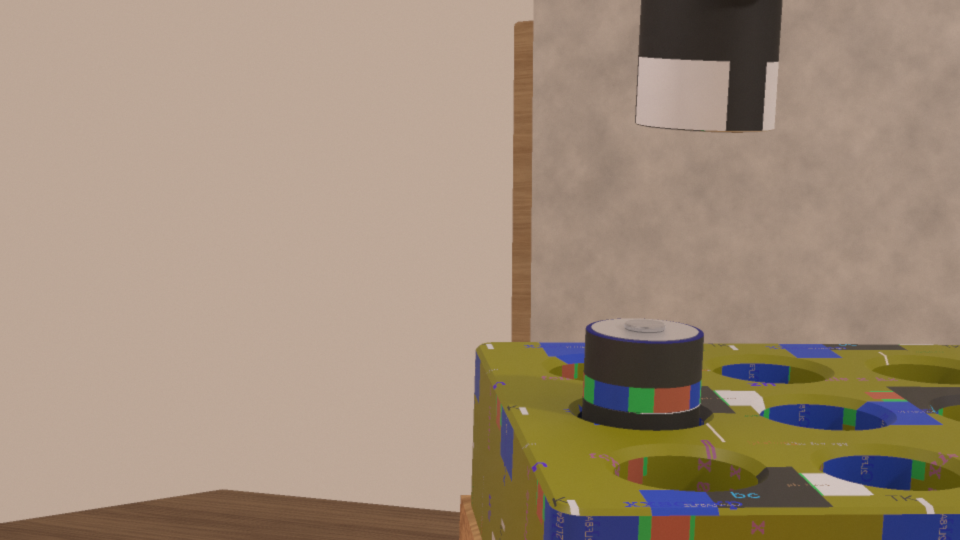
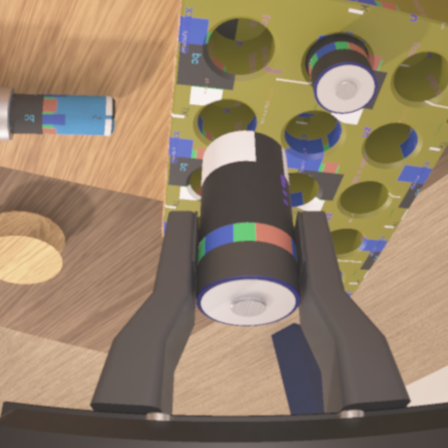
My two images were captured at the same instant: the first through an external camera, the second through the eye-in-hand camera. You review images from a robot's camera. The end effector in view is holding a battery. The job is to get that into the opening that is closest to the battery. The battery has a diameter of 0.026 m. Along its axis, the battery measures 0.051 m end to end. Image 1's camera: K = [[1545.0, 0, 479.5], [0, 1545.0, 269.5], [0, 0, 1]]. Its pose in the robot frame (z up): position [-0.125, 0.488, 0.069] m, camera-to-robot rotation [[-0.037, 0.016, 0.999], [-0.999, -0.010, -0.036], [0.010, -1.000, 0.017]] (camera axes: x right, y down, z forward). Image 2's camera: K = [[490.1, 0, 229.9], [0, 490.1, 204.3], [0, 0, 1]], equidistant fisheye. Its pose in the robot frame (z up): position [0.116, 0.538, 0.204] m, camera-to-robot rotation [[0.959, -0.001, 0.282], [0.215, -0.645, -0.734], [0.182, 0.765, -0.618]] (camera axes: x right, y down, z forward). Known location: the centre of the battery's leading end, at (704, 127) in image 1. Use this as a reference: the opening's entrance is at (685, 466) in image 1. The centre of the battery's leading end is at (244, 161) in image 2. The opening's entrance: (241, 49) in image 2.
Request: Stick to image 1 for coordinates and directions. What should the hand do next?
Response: It's lined up and straight, so guide it straight in.
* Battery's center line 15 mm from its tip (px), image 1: (708, 46)
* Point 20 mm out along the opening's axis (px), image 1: (691, 366)
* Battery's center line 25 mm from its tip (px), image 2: (246, 225)
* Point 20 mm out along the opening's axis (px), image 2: (242, 77)
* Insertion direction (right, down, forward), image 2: [0.00, -0.76, 0.65]
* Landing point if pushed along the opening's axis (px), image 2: (241, 49)
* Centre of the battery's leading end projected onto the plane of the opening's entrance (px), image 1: (685, 466)
